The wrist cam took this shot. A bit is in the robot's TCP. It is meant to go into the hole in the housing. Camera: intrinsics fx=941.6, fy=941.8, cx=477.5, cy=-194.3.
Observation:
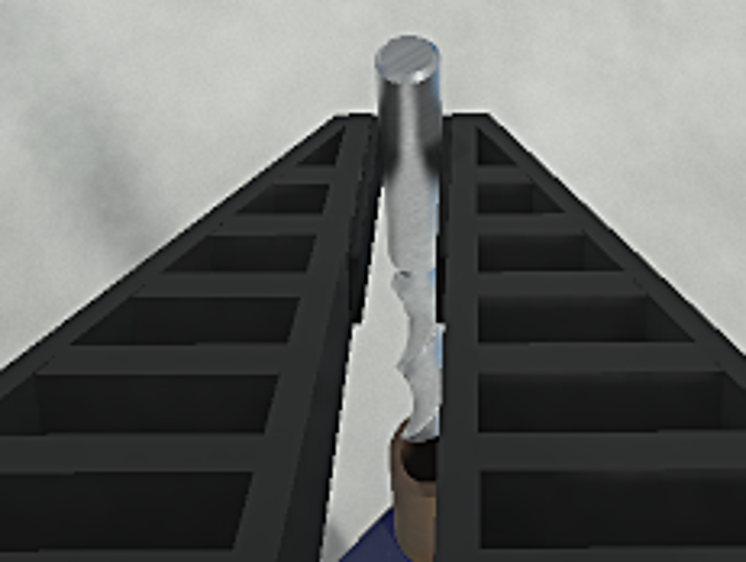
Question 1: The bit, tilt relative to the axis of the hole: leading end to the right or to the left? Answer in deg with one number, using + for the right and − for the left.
0
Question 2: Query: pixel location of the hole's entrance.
(428, 452)
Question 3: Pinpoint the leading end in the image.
(425, 428)
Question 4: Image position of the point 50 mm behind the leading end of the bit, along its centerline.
(415, 227)
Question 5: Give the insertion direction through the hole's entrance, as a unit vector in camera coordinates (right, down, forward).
[0.00, 0.87, 0.49]
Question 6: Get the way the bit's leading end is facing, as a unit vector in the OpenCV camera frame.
[0.00, 0.87, 0.49]
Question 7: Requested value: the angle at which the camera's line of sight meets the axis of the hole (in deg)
26°
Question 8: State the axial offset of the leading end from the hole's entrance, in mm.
6.2 mm
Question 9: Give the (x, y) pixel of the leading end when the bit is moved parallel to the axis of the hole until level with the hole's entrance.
(426, 448)
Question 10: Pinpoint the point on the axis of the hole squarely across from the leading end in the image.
(428, 431)
